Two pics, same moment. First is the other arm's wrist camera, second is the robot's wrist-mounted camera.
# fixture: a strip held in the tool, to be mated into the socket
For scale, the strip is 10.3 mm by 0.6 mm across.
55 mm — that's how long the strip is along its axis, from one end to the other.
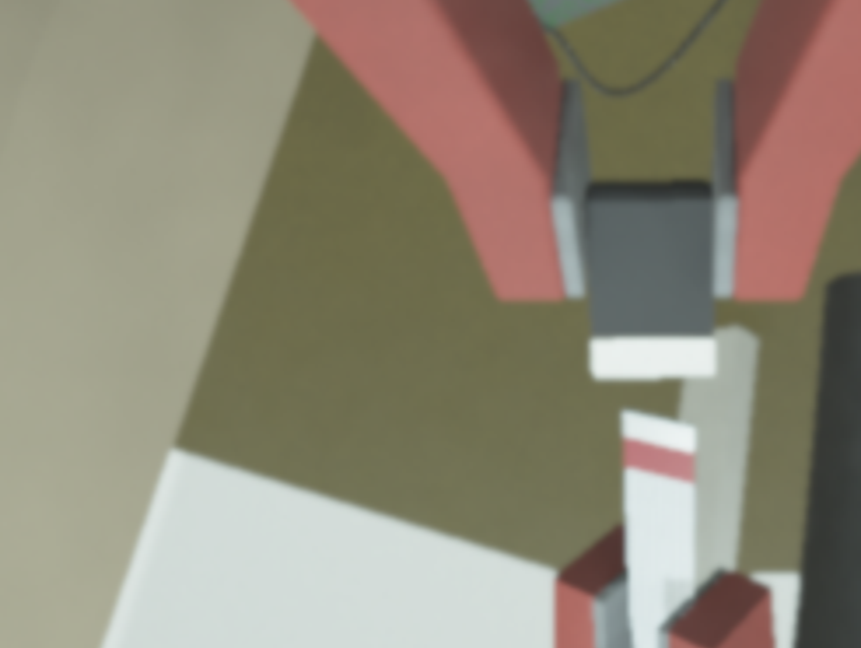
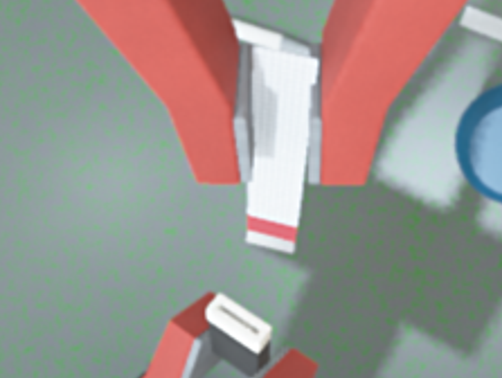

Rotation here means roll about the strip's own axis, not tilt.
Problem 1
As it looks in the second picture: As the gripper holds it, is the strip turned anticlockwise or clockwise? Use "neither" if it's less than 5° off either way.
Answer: clockwise

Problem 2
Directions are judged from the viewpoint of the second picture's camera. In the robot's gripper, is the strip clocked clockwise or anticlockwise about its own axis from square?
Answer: clockwise
